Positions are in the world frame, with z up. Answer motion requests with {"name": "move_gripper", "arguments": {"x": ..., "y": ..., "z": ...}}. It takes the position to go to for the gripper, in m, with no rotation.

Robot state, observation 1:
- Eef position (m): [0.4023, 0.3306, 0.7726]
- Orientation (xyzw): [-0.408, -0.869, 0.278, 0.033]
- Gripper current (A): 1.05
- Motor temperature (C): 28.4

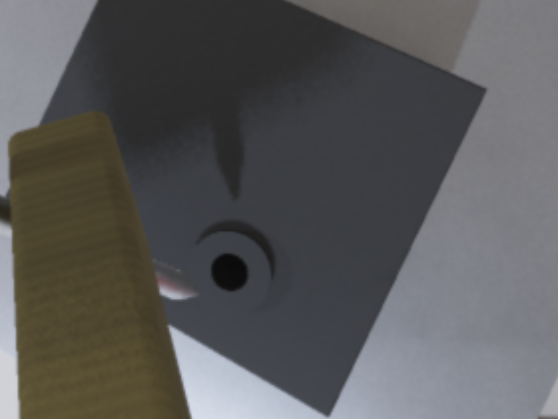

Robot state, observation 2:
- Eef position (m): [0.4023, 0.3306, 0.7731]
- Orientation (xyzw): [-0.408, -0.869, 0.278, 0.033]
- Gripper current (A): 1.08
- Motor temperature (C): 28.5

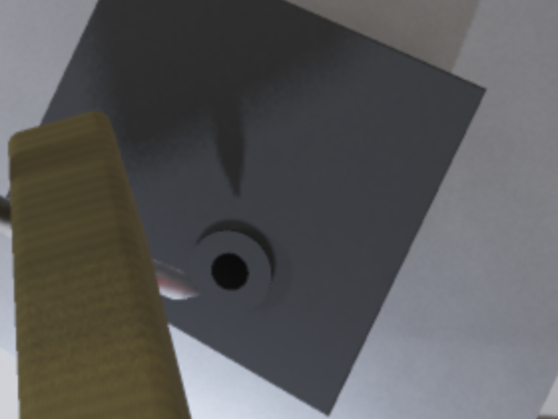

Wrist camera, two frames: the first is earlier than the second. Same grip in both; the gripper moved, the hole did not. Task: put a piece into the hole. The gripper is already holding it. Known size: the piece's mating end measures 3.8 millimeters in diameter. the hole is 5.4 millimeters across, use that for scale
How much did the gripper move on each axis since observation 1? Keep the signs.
[0.0000, 0.0000, 0.0005]
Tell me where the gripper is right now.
[0.4023, 0.3306, 0.7731]
